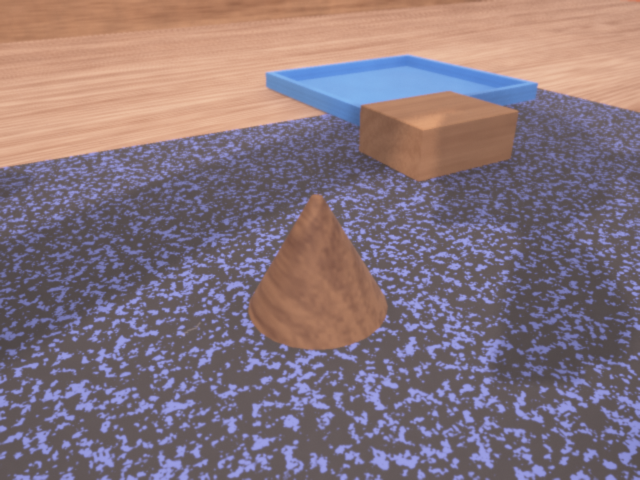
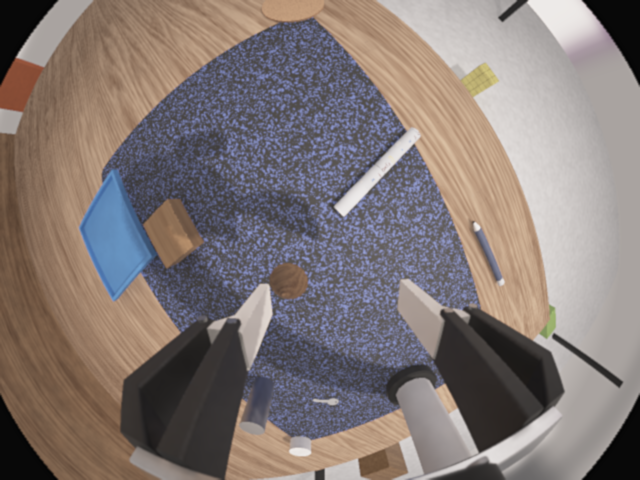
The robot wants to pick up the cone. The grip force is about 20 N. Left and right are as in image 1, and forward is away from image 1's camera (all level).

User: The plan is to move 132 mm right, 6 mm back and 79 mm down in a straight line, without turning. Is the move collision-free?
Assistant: Yes
